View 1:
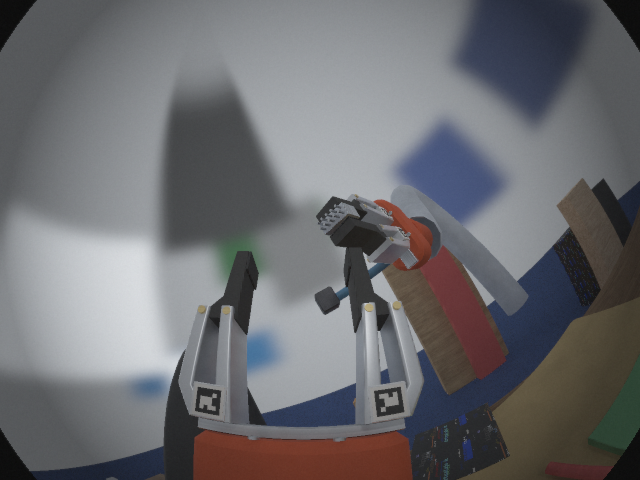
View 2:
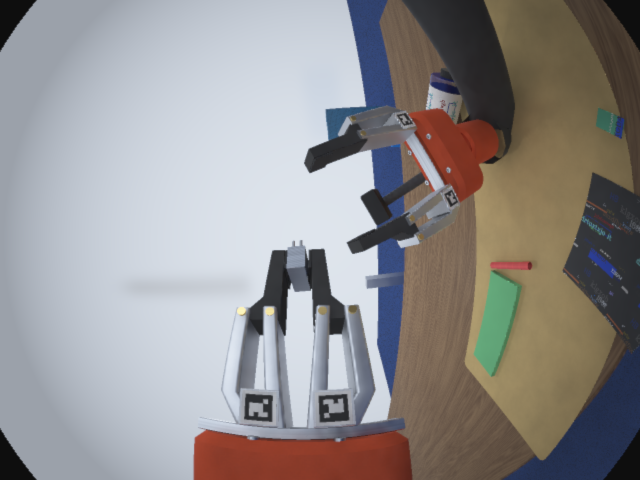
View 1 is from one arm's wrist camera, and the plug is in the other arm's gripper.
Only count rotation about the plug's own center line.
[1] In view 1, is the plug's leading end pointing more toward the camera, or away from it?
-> toward
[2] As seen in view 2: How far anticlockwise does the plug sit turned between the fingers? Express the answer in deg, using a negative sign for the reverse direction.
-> 5.7
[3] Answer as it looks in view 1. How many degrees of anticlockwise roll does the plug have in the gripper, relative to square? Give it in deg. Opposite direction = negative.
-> -5.7
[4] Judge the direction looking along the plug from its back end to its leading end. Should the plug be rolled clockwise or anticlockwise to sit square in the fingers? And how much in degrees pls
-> clockwise, 5.7°
